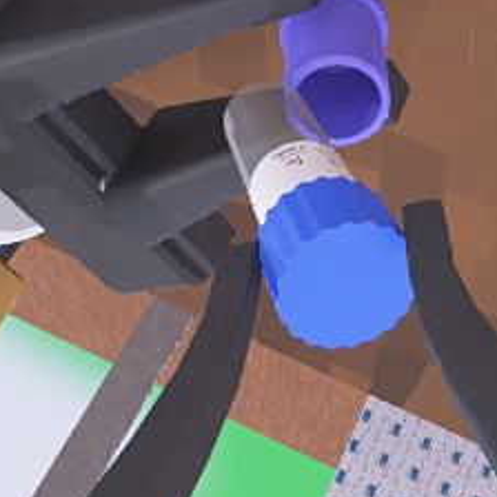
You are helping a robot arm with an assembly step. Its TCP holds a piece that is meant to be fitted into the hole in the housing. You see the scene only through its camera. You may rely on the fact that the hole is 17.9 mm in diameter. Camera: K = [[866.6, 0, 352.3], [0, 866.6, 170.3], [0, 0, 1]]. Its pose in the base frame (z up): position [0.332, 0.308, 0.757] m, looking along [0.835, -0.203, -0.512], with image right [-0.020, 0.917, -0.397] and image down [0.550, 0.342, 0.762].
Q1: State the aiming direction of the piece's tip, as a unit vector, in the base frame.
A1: [0.48, -0.58, -0.66]

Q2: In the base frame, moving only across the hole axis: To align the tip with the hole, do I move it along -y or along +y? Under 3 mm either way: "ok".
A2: +y

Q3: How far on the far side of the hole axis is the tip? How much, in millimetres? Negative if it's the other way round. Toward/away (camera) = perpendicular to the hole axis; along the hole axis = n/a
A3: 2.3

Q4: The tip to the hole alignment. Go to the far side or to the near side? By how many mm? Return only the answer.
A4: near side, 2.3 mm

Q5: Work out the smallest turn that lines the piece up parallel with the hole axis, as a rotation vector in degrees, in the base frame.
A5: [13, 11, 0]

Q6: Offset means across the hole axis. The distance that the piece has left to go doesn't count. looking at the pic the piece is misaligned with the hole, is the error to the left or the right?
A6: to the left

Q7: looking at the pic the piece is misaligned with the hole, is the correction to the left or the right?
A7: to the right

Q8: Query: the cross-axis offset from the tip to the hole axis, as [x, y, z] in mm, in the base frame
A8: [-1.7, 12.9, -6.8]

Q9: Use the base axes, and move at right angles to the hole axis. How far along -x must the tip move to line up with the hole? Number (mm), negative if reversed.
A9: 1.7

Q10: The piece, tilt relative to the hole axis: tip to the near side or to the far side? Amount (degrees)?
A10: far side, 10 degrees
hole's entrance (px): [337, 103]
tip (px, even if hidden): [265, 118]
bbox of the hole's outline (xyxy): [293, 64, 380, 139]
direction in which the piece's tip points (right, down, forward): [-0.28, -0.44, 0.85]
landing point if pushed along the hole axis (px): [265, 111]
